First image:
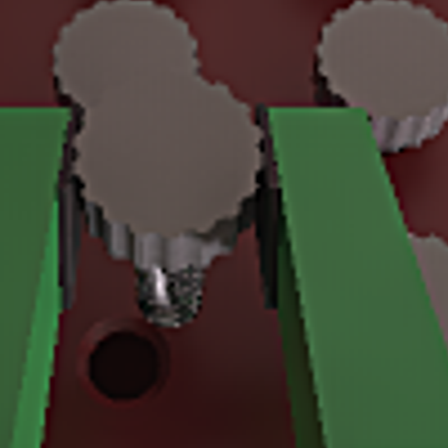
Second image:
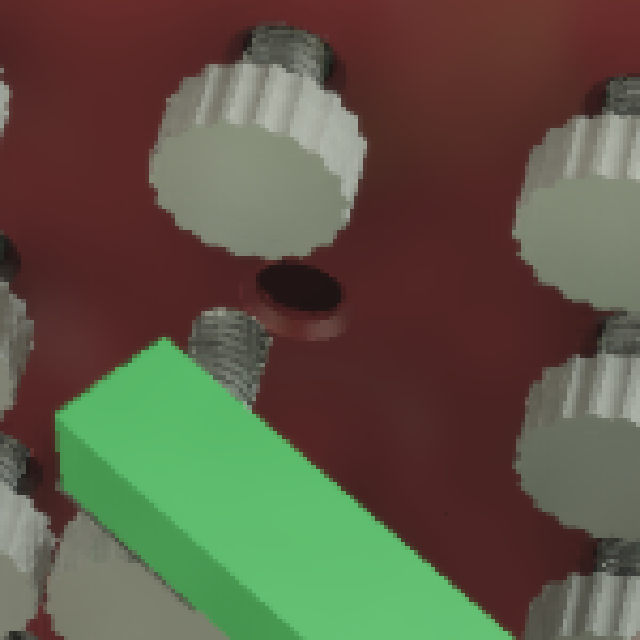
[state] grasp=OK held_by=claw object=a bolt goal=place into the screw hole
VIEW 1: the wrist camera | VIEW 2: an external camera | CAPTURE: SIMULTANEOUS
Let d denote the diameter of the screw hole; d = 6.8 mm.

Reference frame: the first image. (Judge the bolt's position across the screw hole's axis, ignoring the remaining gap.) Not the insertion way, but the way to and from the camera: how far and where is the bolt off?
2.9 mm too far from the camera
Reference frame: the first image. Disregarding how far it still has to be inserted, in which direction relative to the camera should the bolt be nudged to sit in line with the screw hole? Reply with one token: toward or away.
toward
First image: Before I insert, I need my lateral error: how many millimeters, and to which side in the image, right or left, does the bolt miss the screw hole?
4.4 mm, right
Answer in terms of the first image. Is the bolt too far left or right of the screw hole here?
right
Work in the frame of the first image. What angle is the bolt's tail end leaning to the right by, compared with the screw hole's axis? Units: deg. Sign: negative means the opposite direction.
0
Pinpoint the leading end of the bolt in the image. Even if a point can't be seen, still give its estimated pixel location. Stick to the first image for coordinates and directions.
[169, 297]
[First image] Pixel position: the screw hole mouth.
[123, 361]
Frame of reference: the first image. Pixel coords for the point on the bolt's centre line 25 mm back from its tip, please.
[168, 159]
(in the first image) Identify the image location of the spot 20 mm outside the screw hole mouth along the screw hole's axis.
[116, 270]
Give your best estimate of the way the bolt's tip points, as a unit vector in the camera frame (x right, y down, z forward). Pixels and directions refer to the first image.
[0.01, 0.62, 0.78]
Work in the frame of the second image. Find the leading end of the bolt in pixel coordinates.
[232, 332]
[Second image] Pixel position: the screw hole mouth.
[296, 301]
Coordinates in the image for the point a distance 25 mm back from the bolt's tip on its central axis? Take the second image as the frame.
[148, 608]
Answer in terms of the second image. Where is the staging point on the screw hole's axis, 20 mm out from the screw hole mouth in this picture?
[237, 512]
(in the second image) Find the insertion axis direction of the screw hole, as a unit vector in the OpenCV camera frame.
[0.21, -0.66, 0.72]
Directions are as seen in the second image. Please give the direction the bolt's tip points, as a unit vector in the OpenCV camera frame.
[0.23, -0.67, 0.71]
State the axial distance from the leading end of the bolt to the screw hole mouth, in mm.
7.3 mm
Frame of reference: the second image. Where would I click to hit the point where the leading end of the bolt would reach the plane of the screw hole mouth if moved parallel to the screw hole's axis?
[254, 257]
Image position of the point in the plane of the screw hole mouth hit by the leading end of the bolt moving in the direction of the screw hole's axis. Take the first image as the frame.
[169, 329]
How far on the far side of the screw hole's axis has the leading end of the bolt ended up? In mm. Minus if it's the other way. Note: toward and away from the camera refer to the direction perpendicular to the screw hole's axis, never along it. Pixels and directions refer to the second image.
-3.6
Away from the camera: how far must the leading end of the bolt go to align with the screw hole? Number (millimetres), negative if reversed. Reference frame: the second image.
3.6
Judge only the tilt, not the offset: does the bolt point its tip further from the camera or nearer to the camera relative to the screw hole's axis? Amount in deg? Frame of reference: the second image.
0°
